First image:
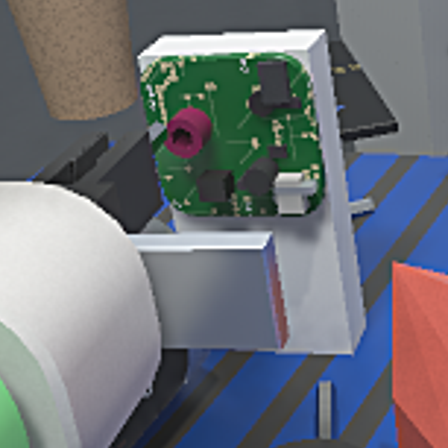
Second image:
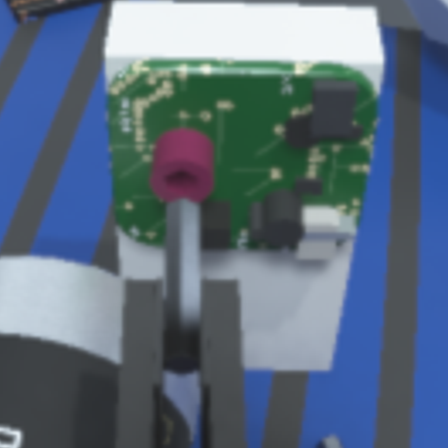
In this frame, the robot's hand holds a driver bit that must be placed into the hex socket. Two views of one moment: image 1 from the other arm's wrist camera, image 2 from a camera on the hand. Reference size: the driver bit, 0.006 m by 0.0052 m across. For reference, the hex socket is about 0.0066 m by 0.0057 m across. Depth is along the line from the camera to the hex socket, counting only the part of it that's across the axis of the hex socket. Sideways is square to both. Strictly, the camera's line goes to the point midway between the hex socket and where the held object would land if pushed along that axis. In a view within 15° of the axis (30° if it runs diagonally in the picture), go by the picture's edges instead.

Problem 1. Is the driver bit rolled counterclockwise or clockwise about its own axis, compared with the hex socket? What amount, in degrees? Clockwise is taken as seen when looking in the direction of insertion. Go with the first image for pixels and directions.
Unclear from this view: somewhere between 13.0 degrees clockwise and 15.0 degrees counterclockwise. A closer look or another angle would help.
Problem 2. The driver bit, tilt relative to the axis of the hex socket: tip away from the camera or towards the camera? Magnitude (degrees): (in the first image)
Hard to tell from this view: probably between 6.0 degrees towards and 25.0 degrees away. A closer look or another angle would help.
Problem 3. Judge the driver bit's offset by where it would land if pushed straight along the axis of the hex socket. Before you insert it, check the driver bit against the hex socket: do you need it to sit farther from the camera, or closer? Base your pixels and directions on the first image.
Farther
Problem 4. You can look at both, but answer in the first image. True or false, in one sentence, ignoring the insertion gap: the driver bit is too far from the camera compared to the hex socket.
False, it is not too far from the camera.
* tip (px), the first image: x=158, y=132
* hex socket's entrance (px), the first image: x=181, y=138
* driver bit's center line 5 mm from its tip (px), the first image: x=151, y=139
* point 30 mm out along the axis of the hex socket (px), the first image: x=135, y=186
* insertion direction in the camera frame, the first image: [0.26, -0.48, 0.84]
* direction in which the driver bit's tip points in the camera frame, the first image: [0.22, -0.46, 0.86]
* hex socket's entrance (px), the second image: x=181, y=183
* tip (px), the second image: x=182, y=209
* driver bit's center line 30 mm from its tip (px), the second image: x=181, y=359
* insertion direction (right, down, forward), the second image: [0.04, -0.69, 0.72]
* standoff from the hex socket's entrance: 1.34 cm
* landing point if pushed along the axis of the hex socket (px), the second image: x=185, y=153
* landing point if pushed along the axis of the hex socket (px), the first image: x=179, y=112
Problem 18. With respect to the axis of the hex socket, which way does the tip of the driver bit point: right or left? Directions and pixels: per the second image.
left
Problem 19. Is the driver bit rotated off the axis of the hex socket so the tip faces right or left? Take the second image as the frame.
left
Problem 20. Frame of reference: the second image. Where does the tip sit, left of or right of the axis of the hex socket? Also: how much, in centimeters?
right, 0.04 cm
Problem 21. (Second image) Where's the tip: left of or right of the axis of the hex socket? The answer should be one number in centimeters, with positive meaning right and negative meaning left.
0.04
